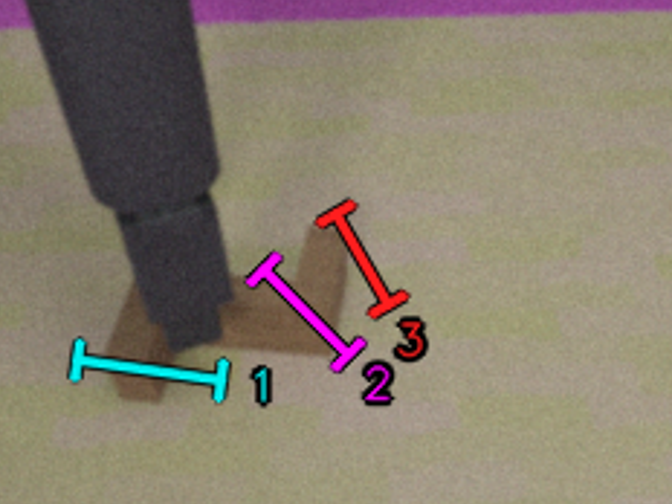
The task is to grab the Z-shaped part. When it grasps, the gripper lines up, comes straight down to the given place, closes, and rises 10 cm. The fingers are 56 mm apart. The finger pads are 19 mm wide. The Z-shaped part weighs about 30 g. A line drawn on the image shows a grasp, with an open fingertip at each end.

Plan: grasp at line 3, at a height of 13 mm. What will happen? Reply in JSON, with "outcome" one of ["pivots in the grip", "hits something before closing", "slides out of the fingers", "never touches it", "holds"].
{"outcome": "slides out of the fingers"}
